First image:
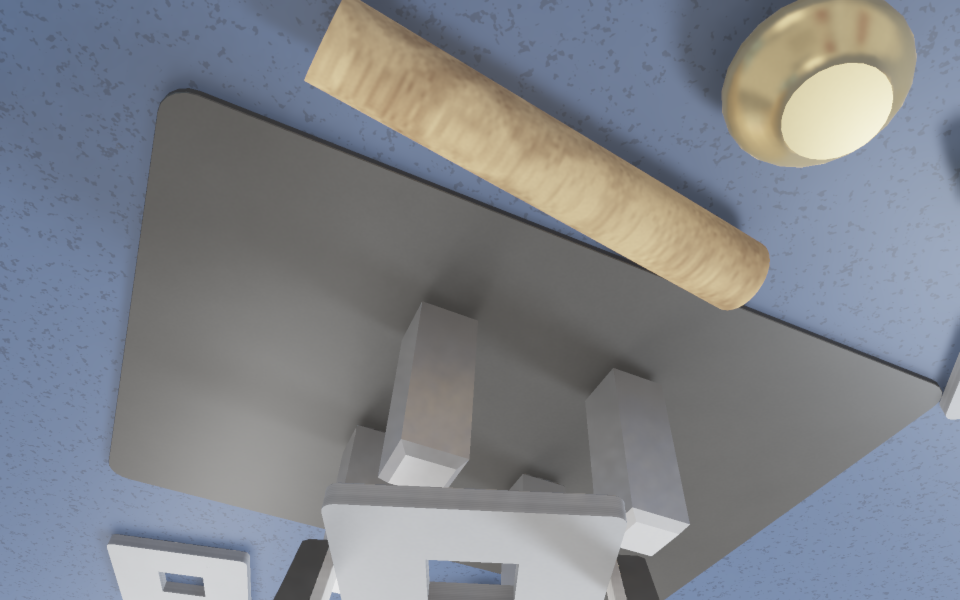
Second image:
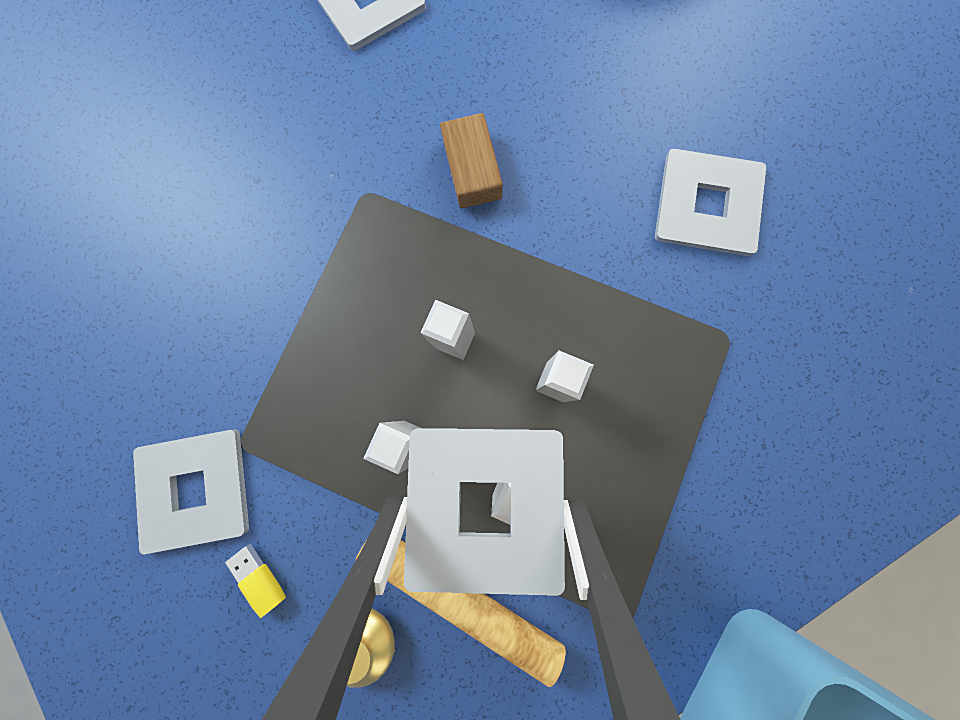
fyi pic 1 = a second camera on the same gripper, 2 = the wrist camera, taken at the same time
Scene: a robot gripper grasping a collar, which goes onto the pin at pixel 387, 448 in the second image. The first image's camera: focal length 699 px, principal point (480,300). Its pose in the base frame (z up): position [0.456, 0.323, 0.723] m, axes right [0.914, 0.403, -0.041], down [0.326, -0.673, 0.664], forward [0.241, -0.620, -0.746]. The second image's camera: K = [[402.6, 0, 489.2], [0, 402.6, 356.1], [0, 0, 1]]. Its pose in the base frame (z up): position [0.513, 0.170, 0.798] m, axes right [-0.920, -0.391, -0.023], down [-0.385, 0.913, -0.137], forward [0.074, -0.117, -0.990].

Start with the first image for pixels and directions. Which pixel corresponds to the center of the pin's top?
(644,539)
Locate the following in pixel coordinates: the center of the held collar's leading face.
(472,562)
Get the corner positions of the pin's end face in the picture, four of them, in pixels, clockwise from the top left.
(610,544), (636,521), (679,534), (651,556)
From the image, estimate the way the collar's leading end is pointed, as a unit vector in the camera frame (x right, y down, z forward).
[0.04, -0.67, 0.75]
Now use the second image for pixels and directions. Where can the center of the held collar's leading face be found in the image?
(485,506)
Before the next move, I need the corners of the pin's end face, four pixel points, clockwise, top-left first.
(380,429), (406,441), (394,468), (368,456)
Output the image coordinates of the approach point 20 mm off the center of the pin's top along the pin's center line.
(371,454)
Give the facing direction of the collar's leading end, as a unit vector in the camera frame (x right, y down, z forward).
[0.03, 0.14, 0.99]
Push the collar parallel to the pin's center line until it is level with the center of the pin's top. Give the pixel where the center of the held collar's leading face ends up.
(486,496)
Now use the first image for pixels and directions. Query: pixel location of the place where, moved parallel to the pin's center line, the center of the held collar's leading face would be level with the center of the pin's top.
(476,488)
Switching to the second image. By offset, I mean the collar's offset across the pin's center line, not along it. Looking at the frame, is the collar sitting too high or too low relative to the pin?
Too low
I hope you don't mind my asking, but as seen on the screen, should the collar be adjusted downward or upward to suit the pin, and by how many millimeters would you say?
Upward, 18 mm
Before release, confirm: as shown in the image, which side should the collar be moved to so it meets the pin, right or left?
Left
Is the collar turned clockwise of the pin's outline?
No.
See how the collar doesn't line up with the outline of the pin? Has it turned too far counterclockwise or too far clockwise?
counterclockwise
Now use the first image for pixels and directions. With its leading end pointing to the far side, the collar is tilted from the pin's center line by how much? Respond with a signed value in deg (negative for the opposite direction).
0
